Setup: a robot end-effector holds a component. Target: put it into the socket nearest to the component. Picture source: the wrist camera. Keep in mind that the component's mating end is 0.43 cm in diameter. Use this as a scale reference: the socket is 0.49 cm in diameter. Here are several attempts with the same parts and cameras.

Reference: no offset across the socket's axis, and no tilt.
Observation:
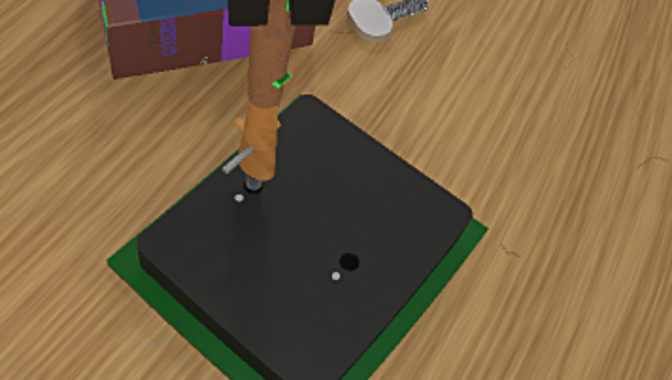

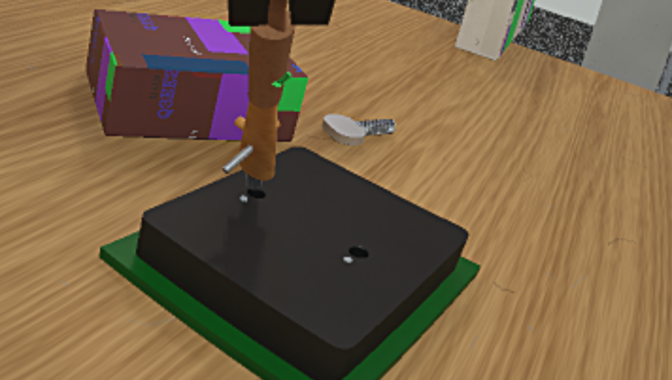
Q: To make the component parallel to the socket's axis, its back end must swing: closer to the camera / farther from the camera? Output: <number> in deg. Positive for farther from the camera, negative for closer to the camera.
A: 30
